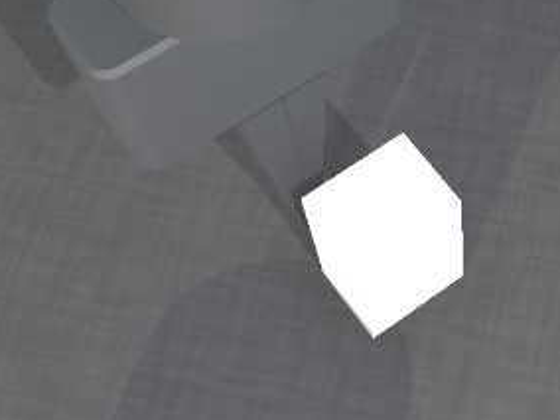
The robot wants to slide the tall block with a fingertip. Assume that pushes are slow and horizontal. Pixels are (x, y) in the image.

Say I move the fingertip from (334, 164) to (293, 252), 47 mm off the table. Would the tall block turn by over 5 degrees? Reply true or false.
true

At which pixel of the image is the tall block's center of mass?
(387, 239)

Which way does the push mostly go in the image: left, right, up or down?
down
